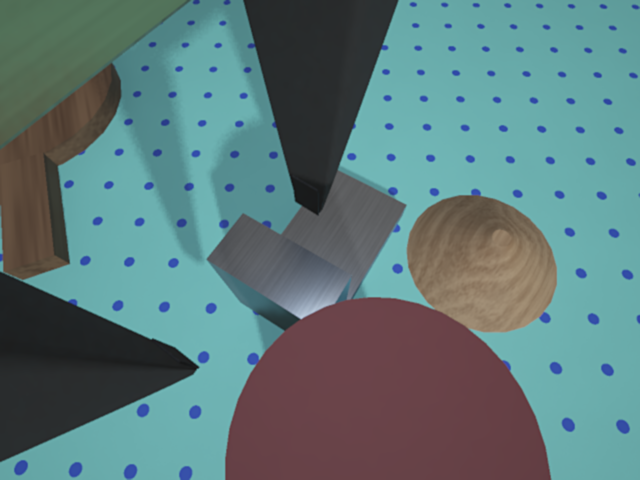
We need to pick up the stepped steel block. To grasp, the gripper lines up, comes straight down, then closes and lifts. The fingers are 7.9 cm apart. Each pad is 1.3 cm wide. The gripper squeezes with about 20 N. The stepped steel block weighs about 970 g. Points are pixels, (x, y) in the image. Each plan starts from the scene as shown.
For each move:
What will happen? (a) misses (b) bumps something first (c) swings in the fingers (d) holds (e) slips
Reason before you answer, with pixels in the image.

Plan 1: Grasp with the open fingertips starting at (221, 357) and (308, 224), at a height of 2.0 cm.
Way in: clear.
The fingers overlap it by 4.5 cm from their tips.
Width at the pads: 2.3 cm
Once gripped, the pads press on it head-on.
Weight: about 970 g
Center of mass: (307, 268), 2.1 cm horizontally from the middle of where it's gripped
The pads can hold that.
Answer: d

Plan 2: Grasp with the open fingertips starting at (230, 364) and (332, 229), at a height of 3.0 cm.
Way in: clear.
The fingers overlap it by 3.5 cm from their tips.
Width at the pads: 2.4 cm
Once gripped, the pads press on it head-on.
Weight: about 970 g
Center of mass: (307, 268), 1.7 cm horizontally from the middle of where it's gripped
The pads can hold that.
Answer: d
